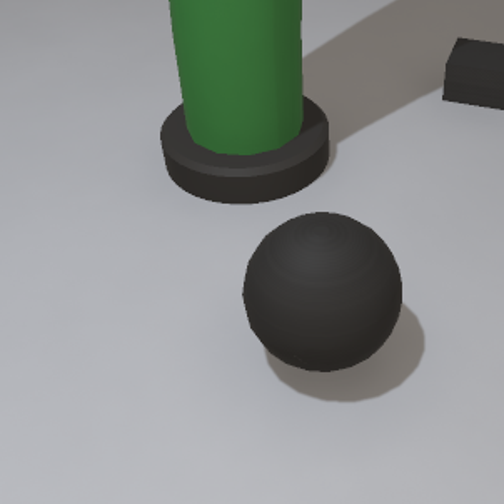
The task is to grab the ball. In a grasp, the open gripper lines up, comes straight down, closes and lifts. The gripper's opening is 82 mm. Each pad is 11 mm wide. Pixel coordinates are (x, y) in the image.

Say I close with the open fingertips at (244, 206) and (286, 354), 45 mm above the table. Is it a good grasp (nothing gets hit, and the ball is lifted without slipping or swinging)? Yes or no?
No
